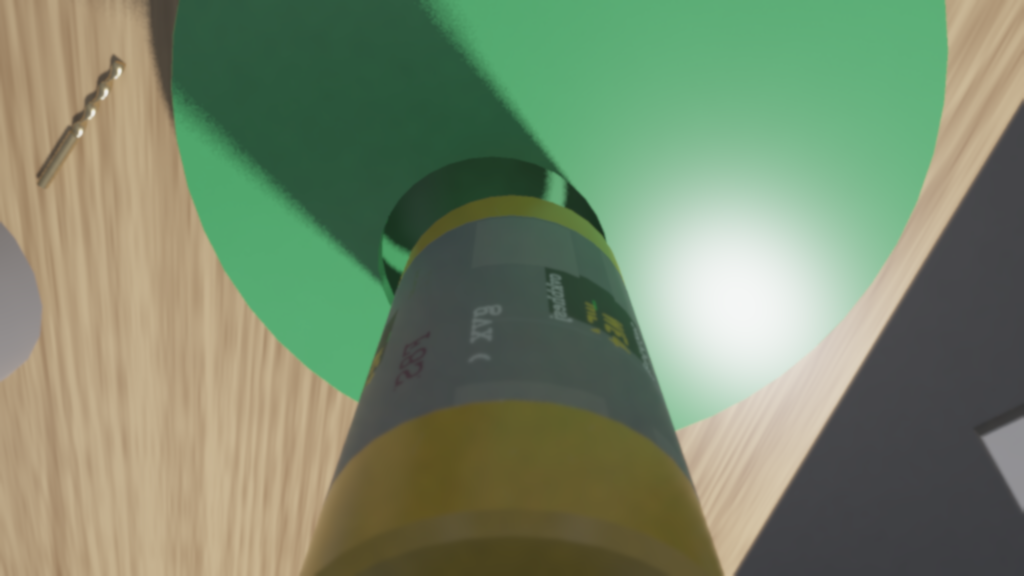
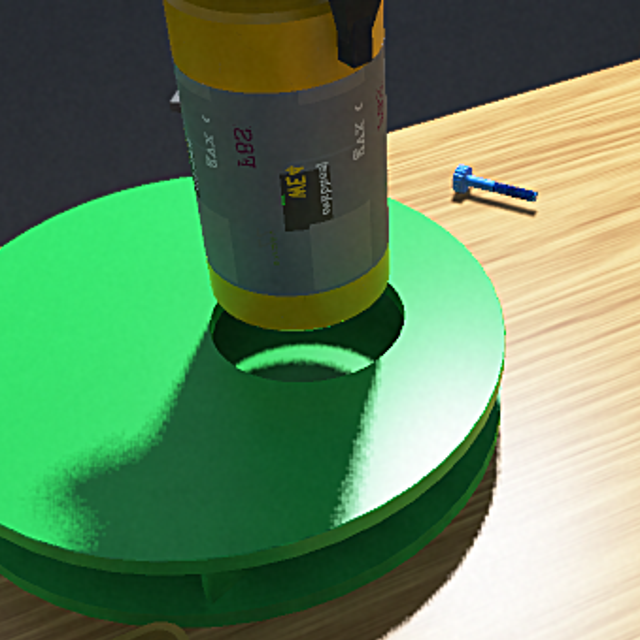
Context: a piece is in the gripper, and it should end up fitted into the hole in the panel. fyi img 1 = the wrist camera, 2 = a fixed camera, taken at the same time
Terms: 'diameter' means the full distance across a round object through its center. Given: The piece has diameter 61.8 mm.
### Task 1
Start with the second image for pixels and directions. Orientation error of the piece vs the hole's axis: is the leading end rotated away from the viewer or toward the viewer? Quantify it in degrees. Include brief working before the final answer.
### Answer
If it were straight, the piece would be seen about 54° from end-on
It's seen about 54° from end-on
Its rear end leans 54 - 54 = 0°
Final answer: 0°

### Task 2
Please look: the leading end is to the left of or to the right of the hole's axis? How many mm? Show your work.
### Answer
Leading end at x=300, y=278, hole at x=306, y=317
Gap along the axis ≈ 12.6 mm
Pushed straight in, it lands at x=303, y=306
Its miss has a component of 2.6 px to the left
Scale that way ≈ 2.84 px/mm
Offset = 2.6 / 2.84 = 0.9 mm
Final answer: Left, 0.9 mm

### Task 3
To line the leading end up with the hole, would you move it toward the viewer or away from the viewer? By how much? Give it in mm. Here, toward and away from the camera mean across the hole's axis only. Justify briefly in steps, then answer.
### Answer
The second image: leading end at x=300, y=278, hole at x=306, y=317
The first image: leading end at x=511, y=297, hole at x=493, y=269
Let g be the gap along the axis, d the offset away from the second image's camera, and s the offset to the right in the second image
s ≈ -0.9 mm
In the second image it looks 13.5 mm out along the axis: 0.78 g + 0.62 d = 13.5
In the first image it looks 5.6 mm across the axis (right is positive): 0.86 d - 0.5 s = 5.6
Solving: g = 12.5 mm, d = 6.0 mm
Final answer: Toward, 6.0 mm
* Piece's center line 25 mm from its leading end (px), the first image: x=511, y=346
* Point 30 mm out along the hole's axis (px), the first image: x=490, y=321
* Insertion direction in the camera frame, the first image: [0.00, -0.47, 0.88]
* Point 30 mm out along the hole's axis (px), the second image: x=300, y=246
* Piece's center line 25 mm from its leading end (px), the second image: x=294, y=216
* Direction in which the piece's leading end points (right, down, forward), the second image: [0.06, 0.70, 0.71]
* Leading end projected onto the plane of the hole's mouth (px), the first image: x=511, y=277
